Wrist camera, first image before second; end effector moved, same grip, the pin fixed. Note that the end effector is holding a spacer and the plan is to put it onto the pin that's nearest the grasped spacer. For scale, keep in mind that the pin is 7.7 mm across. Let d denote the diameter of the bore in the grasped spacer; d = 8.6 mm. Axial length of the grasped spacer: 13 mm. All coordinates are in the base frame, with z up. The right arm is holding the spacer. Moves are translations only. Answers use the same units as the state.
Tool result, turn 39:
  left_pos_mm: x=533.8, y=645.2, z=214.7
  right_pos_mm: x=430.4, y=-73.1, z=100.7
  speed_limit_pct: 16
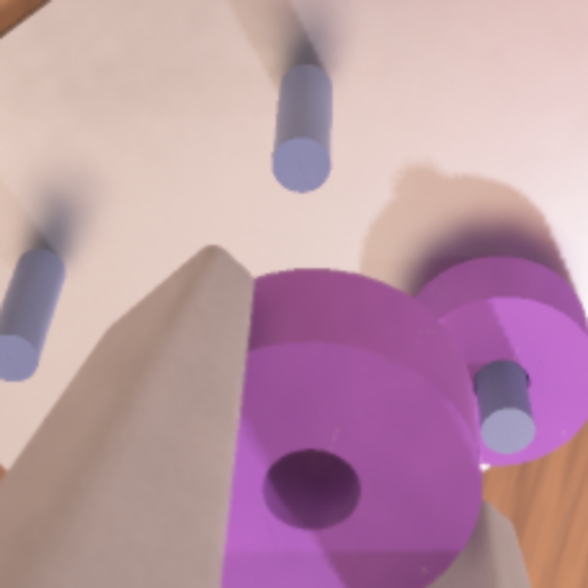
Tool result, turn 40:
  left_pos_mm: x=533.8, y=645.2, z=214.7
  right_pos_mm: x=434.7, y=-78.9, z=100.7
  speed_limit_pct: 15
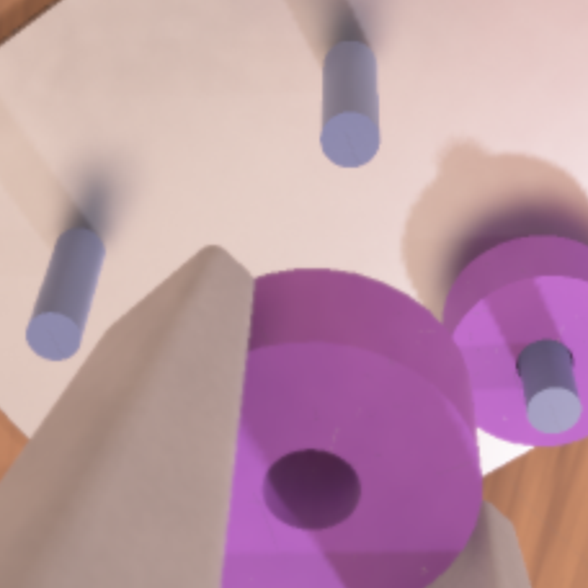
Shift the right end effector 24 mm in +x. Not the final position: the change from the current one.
x=24.0, y=0.0, z=0.0
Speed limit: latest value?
15%
